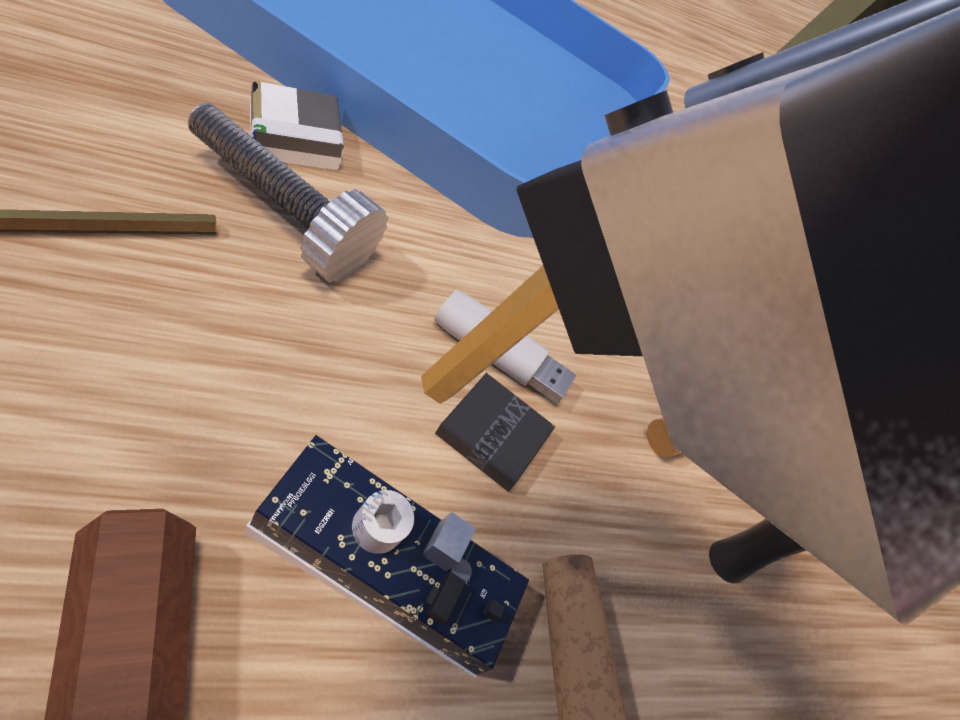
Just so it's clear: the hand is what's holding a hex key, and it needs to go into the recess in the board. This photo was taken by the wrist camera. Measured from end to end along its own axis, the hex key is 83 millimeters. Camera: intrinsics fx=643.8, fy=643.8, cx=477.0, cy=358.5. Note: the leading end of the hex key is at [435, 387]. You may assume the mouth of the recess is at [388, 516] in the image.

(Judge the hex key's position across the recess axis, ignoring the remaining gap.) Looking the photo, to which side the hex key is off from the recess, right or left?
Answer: Left
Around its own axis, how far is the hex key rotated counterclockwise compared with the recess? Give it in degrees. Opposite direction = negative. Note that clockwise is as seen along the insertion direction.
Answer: -20
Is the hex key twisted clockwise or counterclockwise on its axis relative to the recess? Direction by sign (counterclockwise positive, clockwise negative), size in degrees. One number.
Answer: -20
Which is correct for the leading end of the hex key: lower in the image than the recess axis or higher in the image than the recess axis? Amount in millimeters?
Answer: 3.5 mm higher
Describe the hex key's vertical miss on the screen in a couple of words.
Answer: Too far up
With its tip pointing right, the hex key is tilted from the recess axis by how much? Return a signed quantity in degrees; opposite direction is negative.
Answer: -11
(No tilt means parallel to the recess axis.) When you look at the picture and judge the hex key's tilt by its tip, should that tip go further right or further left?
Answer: The tip should go further right.
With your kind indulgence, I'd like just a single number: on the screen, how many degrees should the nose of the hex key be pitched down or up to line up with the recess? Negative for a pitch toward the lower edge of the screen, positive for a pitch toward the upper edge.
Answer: +3°
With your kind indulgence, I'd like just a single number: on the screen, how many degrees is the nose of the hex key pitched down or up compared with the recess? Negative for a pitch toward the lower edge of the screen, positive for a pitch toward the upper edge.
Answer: -3°
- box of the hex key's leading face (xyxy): [420, 371, 450, 404]
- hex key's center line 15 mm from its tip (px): [488, 342]
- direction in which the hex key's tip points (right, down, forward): [-0.58, 0.49, 0.65]
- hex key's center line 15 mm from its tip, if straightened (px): [471, 340]
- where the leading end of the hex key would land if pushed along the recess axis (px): [353, 495]
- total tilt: 12°
